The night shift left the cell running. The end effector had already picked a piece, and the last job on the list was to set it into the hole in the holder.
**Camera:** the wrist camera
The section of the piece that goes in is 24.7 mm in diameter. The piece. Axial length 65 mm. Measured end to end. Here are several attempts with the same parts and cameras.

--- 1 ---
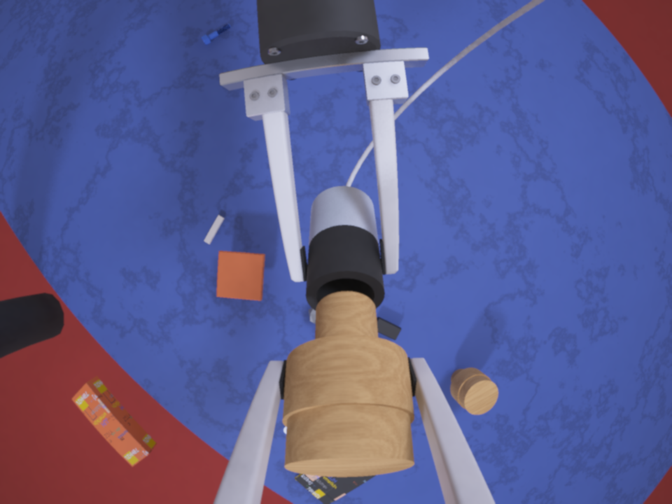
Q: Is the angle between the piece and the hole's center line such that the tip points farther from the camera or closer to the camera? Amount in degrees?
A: 0°
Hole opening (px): (345, 296)

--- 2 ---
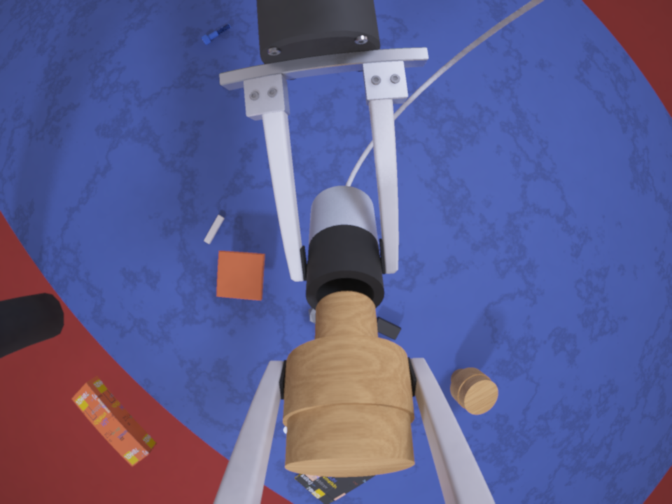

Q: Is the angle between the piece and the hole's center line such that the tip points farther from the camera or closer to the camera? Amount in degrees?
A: 0°
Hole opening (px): (345, 296)
